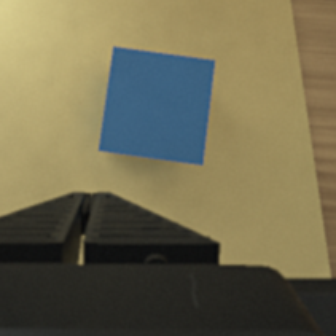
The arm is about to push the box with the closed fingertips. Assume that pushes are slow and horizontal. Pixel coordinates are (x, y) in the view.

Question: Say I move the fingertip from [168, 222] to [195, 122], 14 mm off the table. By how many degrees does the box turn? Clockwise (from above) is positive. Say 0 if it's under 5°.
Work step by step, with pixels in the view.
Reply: In the view, it goes mostly up.
The center of mass is at [152, 109].
The push's line passes right of the center of mass.
Pushing up, right of the center of mass, turns it counterclockwise.
Answer: -23
